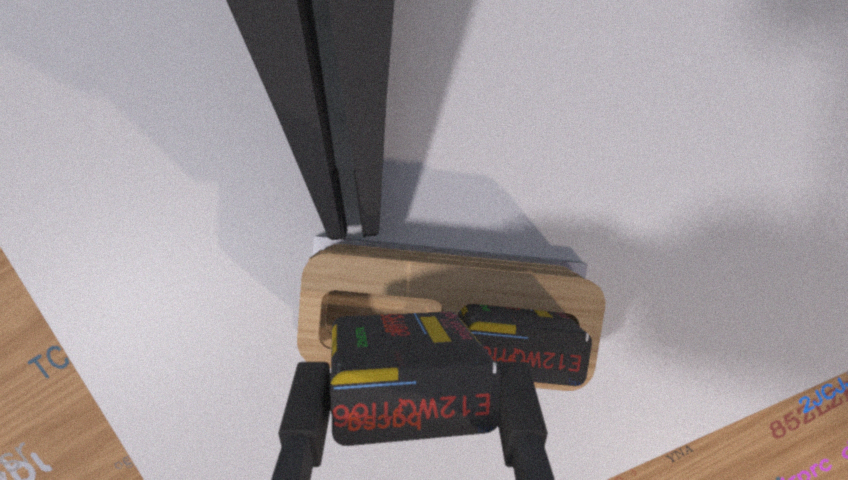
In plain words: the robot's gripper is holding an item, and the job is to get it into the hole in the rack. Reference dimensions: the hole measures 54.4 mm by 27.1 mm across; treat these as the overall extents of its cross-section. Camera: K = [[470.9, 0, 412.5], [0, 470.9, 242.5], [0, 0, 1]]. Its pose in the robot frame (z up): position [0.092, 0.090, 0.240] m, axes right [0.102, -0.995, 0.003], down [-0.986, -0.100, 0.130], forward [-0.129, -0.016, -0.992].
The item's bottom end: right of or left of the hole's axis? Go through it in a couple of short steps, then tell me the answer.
Leading end at (396, 341), hole at (381, 324)
Gap along the axis ≈ 21.9 mm
Pushed straight in, it lands at (398, 324)
Its miss has a component of 17.0 px right
Scale that way ≈ 2.28 px/mm
Offset = 17.0 / 2.28 = 7.5 mm
Answer: right
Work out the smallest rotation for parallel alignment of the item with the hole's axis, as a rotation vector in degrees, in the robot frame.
[-9, 1, 0]
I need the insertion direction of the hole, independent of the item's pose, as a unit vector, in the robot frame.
[0.00, 0.00, -1.00]
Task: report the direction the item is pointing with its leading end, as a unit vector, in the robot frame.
[0.02, 0.16, -0.99]
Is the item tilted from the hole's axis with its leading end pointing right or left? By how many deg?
left, 9 deg
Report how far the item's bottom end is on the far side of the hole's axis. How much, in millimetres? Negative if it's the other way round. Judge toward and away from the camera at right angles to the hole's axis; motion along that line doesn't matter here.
-1.2
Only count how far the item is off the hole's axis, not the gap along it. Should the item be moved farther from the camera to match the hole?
Yes
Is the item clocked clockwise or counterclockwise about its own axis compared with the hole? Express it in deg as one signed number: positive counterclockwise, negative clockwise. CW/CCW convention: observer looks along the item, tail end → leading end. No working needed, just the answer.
6
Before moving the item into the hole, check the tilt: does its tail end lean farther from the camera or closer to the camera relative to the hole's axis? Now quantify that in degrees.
0 deg
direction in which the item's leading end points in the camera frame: [-0.16, -0.16, 0.97]
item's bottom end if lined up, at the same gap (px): (377, 341)
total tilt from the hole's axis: 9 deg
